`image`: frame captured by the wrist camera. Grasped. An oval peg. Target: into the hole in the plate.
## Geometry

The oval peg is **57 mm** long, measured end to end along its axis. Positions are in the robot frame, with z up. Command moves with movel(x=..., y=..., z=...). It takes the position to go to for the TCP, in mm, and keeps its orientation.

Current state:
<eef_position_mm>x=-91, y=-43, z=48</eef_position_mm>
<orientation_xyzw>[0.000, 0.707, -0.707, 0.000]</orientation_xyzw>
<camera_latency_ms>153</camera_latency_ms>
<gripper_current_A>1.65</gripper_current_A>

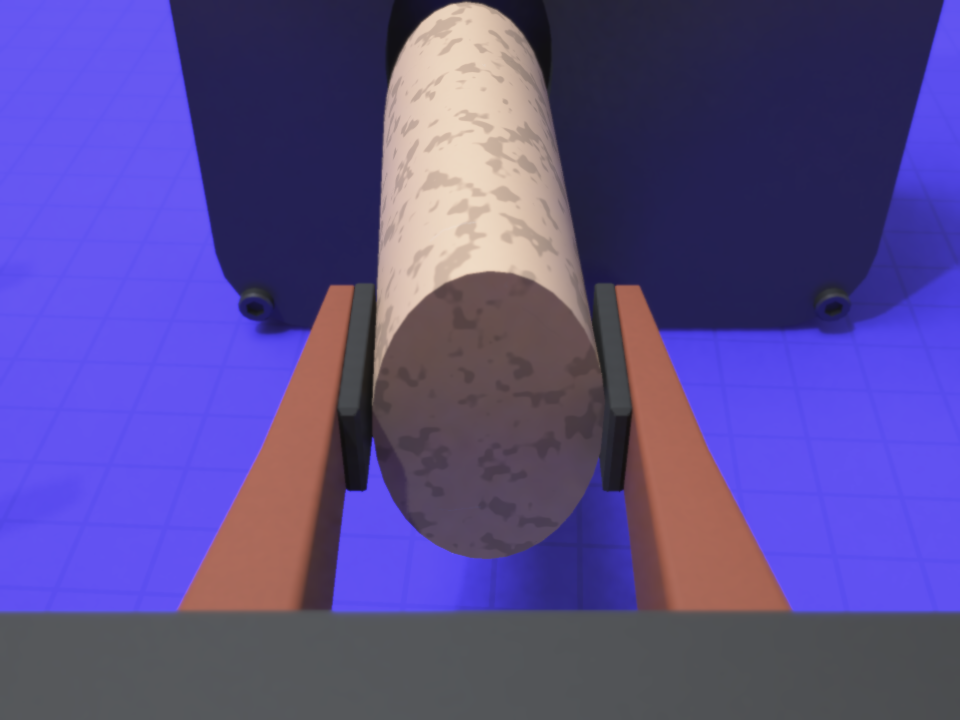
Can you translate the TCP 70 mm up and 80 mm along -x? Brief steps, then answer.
Now at x=-91, y=-43, z=48
Move by x=-80, y=0, z=70
x: -91 - 80 = -171
y: -43 + 0 = -43
z: 48 + 70 = 118
Answer: movel(x=-171, y=-43, z=118)
